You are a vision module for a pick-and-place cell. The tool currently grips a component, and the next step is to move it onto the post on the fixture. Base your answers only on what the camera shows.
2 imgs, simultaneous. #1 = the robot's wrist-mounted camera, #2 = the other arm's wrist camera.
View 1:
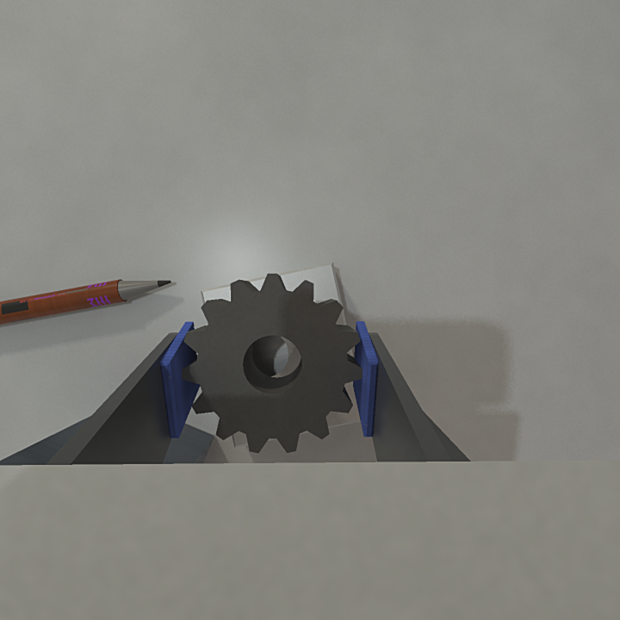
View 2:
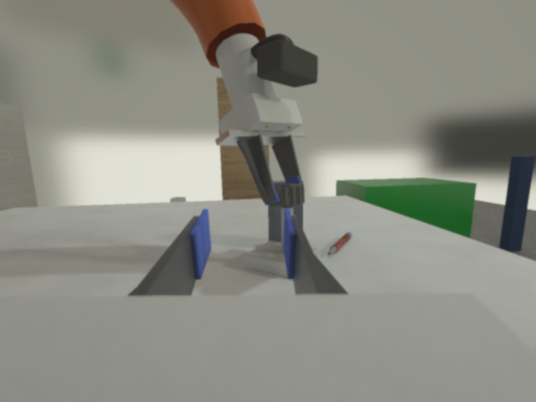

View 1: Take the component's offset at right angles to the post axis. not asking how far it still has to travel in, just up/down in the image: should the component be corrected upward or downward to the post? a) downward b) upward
a
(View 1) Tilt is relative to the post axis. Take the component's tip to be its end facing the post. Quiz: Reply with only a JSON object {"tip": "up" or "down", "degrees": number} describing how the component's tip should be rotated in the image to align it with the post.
{"tip": "down", "degrees": 2}
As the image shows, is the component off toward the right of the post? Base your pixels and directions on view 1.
Yes
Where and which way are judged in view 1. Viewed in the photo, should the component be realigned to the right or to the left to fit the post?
Left
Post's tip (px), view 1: (265, 354)
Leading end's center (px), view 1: (276, 352)
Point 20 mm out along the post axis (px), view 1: (254, 364)
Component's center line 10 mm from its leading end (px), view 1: (274, 359)
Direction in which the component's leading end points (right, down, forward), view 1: [-0.02, -0.05, 1.00]
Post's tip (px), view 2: (287, 207)
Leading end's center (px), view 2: (285, 202)
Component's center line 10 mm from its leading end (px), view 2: (285, 193)
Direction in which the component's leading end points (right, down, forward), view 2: [0.07, 0.98, 0.17]
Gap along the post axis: 5 mm
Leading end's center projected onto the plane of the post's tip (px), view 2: (285, 207)
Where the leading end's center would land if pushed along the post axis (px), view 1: (278, 350)
